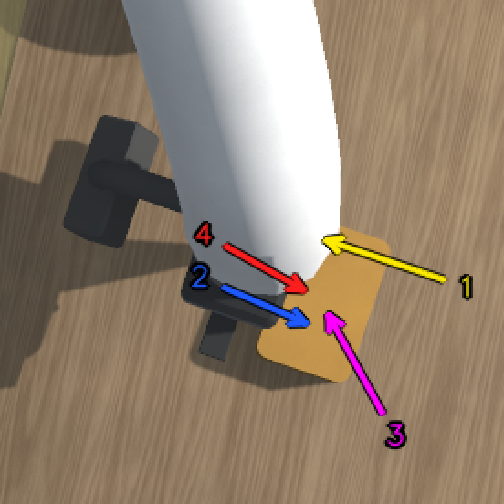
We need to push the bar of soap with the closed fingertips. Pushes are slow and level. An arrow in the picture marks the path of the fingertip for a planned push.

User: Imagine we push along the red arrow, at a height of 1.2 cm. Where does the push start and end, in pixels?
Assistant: From (226, 246) to (303, 289)

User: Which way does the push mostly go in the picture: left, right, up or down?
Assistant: right

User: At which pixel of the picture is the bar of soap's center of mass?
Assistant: (321, 300)

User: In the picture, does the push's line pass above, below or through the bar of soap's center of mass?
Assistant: Through it

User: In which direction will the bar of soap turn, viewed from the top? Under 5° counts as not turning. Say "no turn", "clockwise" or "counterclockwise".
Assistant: no turn
